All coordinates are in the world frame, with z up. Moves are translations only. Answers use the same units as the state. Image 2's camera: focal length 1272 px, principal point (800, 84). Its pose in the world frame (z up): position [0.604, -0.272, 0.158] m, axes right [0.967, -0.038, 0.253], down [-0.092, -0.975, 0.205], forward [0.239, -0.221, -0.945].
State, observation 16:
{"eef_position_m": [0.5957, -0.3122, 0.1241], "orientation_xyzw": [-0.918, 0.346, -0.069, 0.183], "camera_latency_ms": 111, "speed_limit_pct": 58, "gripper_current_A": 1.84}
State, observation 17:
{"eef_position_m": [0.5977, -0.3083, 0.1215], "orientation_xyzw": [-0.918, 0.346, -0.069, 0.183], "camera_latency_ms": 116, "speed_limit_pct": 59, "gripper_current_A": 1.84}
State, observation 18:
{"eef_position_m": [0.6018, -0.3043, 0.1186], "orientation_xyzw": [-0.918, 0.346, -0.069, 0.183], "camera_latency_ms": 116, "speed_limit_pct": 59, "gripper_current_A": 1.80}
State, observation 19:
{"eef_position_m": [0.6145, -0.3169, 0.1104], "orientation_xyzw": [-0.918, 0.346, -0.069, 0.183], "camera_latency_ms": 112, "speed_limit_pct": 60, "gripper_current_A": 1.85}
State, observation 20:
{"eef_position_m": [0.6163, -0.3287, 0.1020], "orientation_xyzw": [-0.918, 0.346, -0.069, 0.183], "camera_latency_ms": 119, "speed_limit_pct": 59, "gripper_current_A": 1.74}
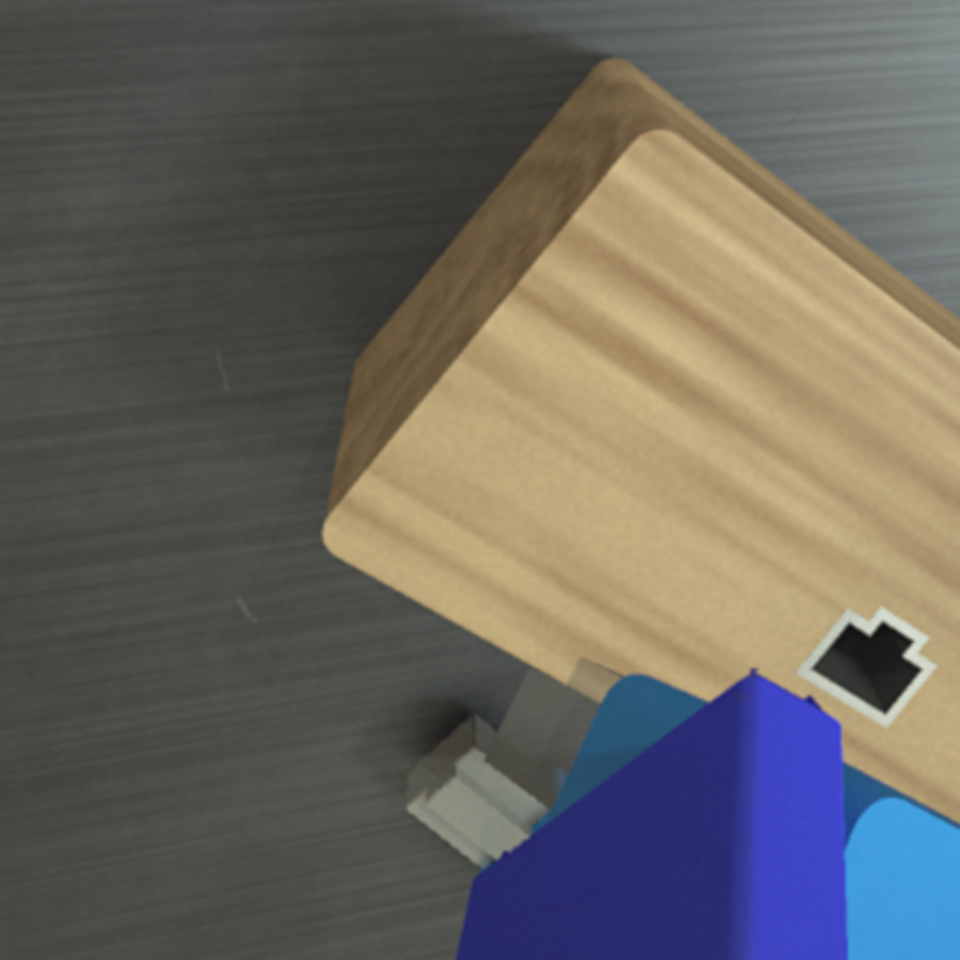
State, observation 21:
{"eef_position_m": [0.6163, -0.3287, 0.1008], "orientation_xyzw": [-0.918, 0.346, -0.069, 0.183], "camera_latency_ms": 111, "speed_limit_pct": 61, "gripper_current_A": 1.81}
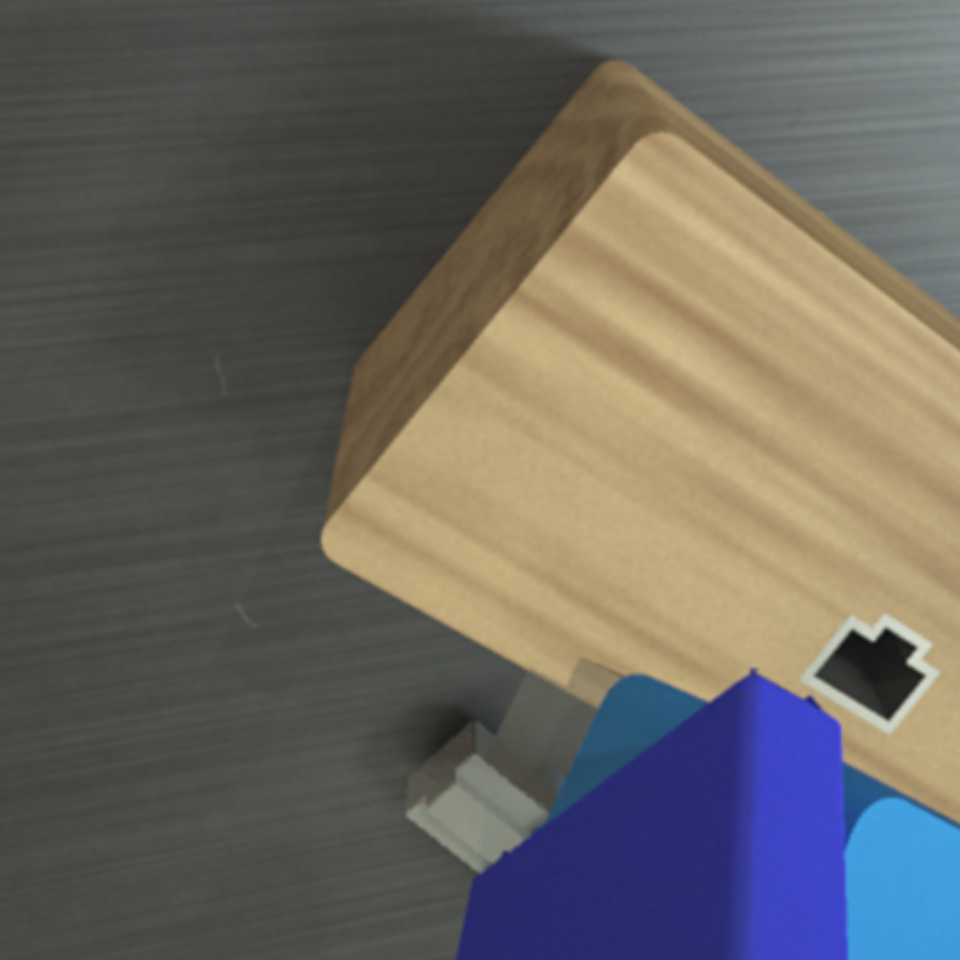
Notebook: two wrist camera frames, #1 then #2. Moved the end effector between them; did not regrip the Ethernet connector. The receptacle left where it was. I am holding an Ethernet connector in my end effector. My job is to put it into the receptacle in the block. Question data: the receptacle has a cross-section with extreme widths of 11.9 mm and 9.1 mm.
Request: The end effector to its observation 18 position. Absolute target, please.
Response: [0.6018, -0.3043, 0.1186]
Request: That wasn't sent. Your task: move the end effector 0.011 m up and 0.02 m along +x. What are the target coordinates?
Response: [0.6363, -0.3287, 0.1118]
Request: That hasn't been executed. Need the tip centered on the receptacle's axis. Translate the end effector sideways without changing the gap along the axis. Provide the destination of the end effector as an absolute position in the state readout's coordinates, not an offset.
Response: [0.6505, -0.3579, 0.1008]
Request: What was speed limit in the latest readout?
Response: 61%
